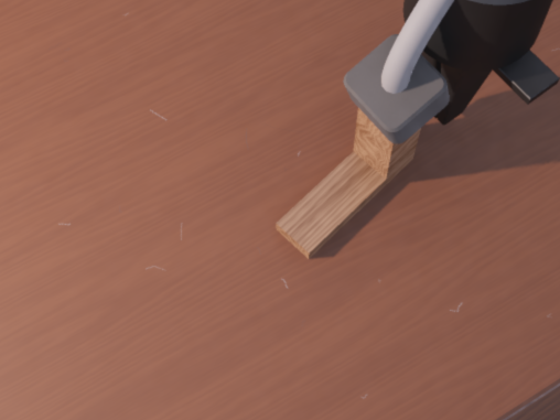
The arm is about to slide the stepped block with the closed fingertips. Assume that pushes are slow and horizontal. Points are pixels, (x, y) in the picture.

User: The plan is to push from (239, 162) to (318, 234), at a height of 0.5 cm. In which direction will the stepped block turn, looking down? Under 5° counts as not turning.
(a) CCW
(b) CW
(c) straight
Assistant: a
